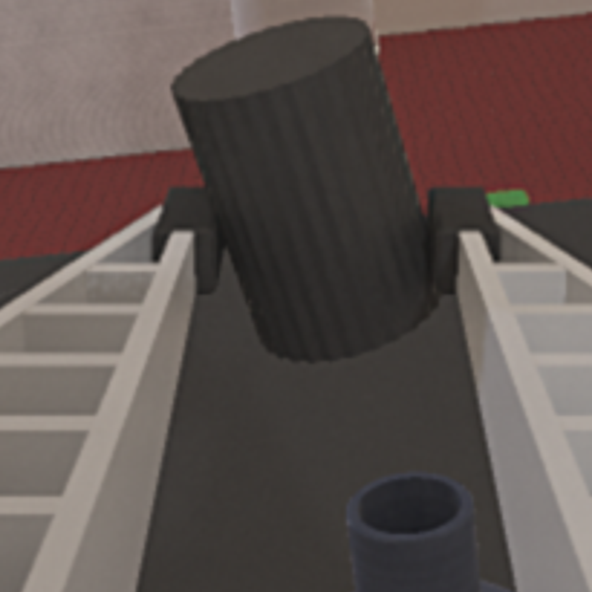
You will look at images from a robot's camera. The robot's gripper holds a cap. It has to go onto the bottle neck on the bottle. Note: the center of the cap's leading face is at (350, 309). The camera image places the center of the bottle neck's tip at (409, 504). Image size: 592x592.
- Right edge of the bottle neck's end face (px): (473, 498)
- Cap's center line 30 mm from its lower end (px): (273, 68)
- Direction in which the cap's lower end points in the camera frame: [0.28, 0.87, 0.40]
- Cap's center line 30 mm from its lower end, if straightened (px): (322, 53)
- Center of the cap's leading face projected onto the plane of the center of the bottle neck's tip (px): (373, 508)

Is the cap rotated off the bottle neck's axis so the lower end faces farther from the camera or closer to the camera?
Farther

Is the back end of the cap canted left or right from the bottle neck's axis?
Left

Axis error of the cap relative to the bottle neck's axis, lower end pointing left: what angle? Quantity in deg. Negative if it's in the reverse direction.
-10
